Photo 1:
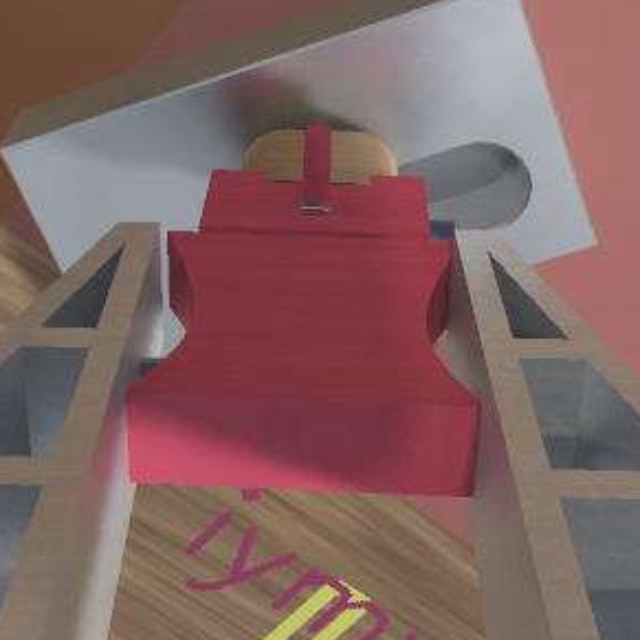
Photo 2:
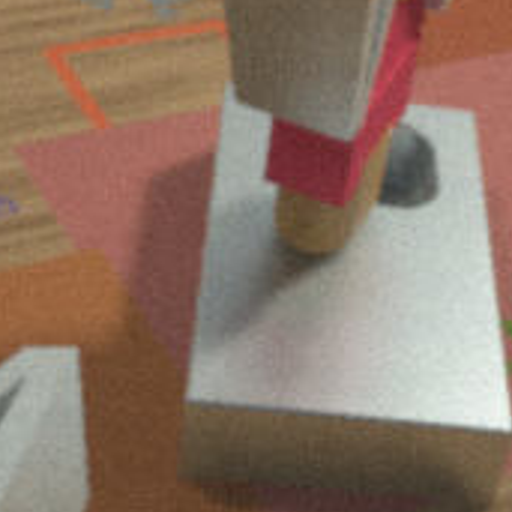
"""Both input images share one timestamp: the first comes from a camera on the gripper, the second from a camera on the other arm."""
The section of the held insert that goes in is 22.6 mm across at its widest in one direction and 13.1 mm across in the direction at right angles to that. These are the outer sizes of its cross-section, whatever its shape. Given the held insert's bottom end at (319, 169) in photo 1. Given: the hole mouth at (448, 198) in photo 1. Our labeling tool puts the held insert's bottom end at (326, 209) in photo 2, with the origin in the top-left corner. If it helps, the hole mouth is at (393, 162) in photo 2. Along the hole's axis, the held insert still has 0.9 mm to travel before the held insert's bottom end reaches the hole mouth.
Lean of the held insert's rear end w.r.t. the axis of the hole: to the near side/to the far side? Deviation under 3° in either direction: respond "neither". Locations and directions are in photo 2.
neither
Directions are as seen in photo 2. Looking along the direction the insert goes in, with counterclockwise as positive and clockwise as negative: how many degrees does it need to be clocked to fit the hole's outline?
21°
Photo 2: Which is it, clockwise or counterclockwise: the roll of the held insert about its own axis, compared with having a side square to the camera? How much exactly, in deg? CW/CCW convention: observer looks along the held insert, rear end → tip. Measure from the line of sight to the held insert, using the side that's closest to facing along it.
clockwise, 16°
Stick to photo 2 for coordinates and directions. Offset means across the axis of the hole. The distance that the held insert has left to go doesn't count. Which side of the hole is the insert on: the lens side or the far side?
the lens side
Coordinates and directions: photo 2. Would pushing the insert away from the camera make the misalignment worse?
No
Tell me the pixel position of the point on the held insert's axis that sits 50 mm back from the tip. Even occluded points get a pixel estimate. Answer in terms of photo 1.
(305, 390)
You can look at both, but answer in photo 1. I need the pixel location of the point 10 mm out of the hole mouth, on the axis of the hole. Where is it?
(455, 233)
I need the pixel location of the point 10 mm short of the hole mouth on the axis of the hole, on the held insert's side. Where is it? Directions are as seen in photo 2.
(403, 113)
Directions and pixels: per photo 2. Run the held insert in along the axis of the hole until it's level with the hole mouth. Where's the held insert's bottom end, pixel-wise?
(325, 214)
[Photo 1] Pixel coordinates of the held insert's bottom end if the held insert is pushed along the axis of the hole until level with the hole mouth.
(319, 166)
